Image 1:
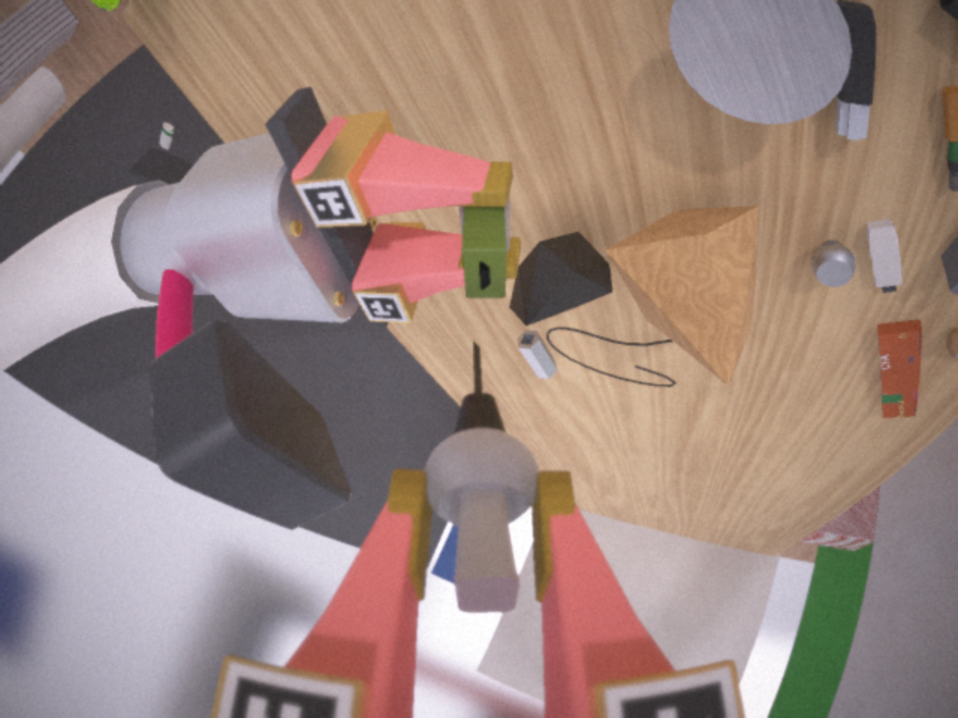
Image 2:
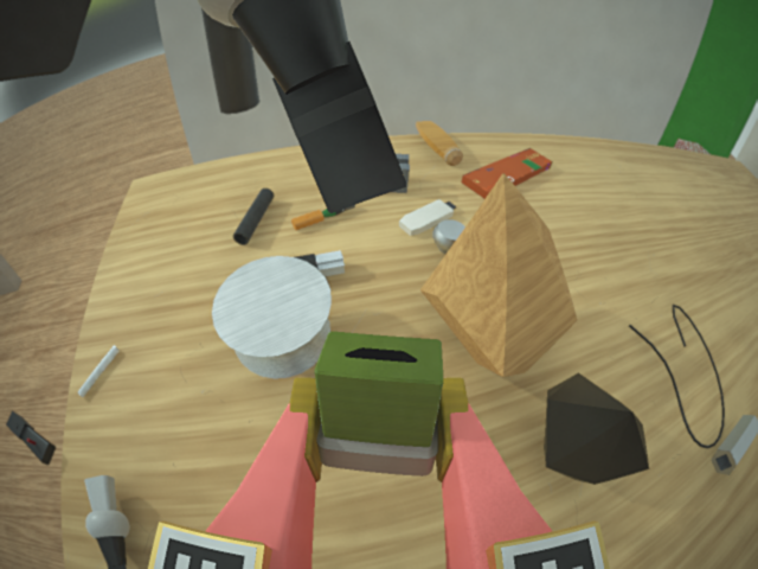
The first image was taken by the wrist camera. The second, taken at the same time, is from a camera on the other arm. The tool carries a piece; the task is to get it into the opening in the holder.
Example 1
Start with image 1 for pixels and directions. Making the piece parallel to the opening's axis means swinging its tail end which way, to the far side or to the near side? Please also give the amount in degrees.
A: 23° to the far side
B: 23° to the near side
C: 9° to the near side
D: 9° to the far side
A
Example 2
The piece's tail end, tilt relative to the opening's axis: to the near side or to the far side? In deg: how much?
near side, 23°
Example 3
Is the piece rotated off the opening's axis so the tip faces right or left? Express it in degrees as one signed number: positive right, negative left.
-2
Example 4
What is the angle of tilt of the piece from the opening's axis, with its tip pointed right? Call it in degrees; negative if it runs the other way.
-2
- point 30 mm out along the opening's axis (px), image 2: [386, 174]
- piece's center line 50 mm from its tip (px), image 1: [484, 553]
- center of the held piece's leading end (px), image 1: [476, 358]
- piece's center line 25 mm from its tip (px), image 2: [297, 26]
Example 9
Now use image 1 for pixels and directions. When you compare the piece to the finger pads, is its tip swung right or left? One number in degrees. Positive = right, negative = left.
-2
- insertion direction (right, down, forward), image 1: [0.01, -0.87, 0.49]
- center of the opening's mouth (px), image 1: [485, 276]
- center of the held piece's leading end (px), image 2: [368, 199]
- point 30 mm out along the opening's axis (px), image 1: [484, 374]
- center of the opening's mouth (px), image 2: [381, 354]
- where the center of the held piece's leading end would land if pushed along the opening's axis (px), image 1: [478, 271]
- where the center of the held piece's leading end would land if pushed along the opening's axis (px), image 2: [367, 360]
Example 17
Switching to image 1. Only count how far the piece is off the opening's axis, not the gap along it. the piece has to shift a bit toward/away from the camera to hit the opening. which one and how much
away, 2.0 mm
